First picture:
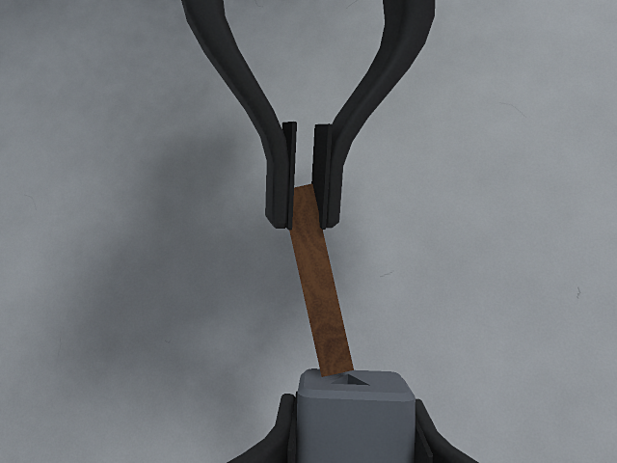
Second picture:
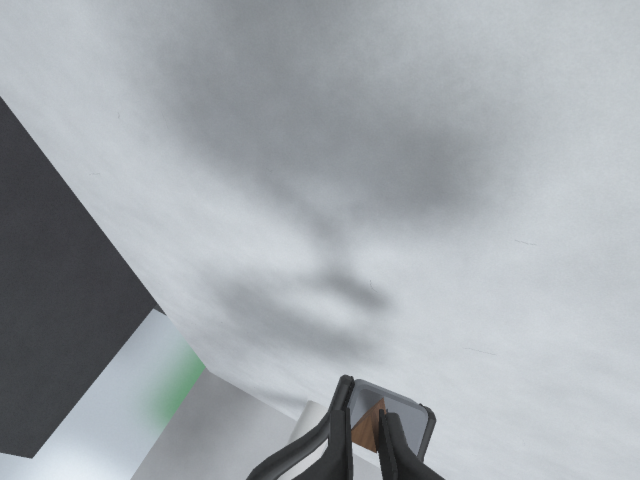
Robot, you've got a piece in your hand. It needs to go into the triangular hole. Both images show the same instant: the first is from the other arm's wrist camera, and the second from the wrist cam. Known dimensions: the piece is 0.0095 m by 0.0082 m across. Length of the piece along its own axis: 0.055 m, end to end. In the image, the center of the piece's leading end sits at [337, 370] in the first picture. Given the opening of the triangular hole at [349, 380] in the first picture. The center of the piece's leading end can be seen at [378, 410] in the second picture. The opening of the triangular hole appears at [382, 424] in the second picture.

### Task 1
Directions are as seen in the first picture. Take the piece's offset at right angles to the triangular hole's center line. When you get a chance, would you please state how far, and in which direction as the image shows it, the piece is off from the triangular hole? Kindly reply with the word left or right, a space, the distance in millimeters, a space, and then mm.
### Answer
left 3.5 mm
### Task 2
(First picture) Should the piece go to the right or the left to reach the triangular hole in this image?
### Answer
The right
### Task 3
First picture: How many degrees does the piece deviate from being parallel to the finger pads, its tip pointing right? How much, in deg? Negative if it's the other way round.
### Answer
10
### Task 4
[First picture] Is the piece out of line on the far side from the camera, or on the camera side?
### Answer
On the far side from the camera, 4.2 mm.
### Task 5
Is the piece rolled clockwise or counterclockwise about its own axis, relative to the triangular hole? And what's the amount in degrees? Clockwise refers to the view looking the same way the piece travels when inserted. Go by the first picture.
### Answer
0°
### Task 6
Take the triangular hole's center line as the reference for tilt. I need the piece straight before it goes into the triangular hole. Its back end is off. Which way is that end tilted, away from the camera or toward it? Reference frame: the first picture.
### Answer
Toward the camera.
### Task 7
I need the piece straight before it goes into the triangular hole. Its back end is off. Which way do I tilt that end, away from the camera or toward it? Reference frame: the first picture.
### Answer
Away from the camera.
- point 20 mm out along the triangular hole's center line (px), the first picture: [350, 308]
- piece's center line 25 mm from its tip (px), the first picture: [318, 286]
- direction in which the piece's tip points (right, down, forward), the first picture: [0.22, 0.98, -0.04]
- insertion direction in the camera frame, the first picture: [-0.03, 1.00, -0.06]
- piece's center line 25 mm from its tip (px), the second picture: [373, 419]
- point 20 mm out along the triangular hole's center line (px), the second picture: [392, 437]
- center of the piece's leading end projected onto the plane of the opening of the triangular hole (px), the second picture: [378, 410]
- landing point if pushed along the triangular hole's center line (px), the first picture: [337, 375]
